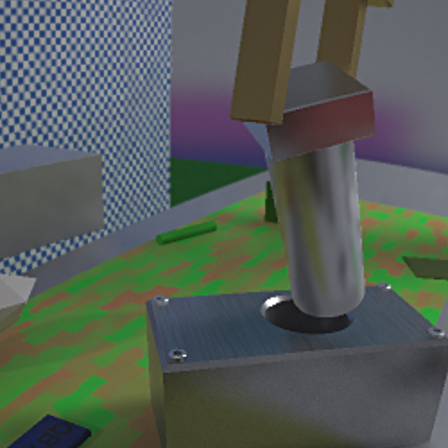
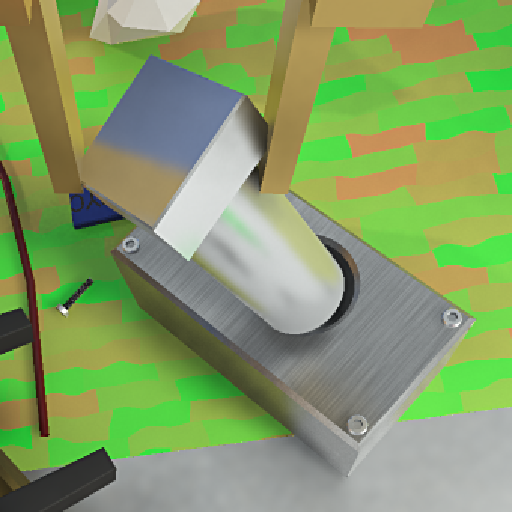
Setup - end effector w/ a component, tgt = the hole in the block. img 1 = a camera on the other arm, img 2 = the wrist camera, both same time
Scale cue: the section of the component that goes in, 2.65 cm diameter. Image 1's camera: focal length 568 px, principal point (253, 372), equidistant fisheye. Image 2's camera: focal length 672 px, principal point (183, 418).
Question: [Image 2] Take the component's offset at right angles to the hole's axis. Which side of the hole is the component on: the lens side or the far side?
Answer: the lens side
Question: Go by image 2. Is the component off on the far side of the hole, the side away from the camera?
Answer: No
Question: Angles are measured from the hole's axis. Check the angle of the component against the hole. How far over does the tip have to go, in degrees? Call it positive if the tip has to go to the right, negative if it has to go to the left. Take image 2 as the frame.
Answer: -23°
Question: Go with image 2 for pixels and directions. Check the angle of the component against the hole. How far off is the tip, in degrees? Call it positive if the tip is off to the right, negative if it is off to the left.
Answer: +23°
